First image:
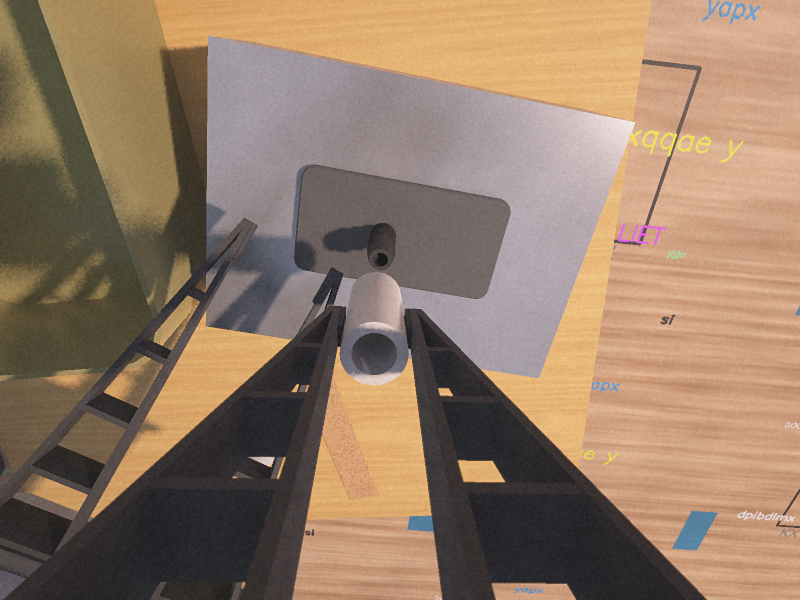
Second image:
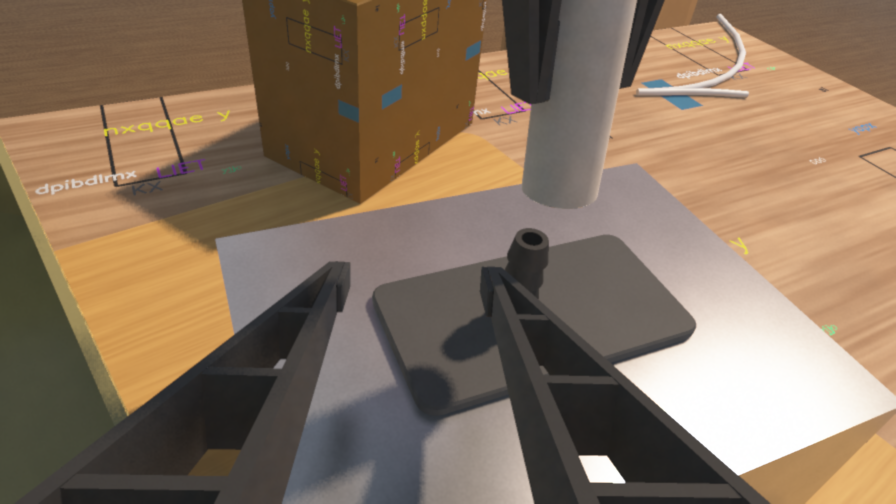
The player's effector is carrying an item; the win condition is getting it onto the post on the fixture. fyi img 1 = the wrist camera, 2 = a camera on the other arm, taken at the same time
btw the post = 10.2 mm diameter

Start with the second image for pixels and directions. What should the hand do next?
Tilt the item's back end 4° right and 7° toward the camera, pivoting on its leading end. Shift the item 3.3 mm left and 4.4 mm away from the camera. Then guide it straight on.
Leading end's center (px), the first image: (375, 296)
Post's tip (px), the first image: (380, 259)
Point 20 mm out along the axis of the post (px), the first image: (378, 283)
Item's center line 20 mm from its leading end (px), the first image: (375, 318)
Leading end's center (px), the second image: (559, 191)
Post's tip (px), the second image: (532, 238)
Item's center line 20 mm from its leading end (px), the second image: (573, 98)
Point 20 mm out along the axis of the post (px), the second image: (548, 167)
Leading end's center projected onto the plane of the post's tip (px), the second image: (543, 253)
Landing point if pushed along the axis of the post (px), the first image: (377, 274)
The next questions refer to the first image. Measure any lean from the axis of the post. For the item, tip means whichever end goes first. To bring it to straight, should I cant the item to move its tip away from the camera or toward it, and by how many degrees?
Tip toward the camera, 8°
